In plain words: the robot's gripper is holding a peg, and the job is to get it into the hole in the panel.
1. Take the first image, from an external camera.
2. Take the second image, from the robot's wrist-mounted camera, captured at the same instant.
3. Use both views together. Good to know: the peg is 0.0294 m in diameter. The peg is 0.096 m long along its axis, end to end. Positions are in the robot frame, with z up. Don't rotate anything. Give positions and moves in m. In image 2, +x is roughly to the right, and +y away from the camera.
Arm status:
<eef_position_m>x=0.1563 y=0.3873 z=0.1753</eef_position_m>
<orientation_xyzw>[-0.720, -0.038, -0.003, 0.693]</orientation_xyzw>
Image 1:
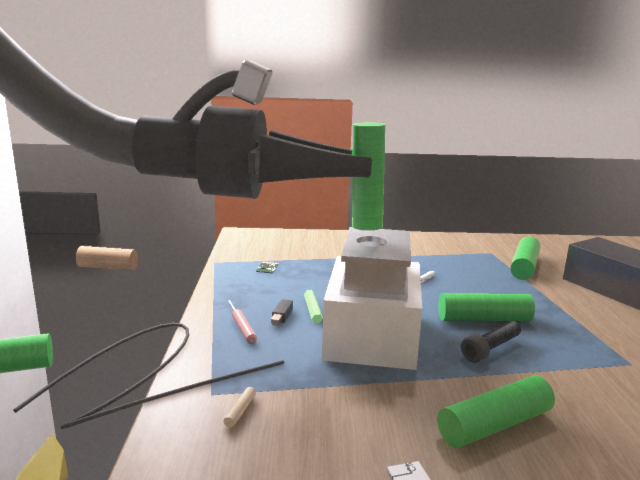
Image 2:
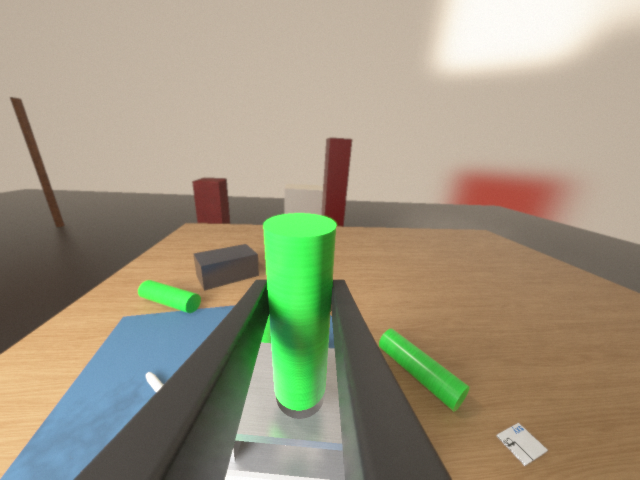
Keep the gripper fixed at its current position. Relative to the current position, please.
x=0.0000 y=0.0000 z=0.0000

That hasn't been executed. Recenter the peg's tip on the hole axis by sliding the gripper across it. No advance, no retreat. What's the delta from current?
x=0.0000 y=0.0049 z=0.0000
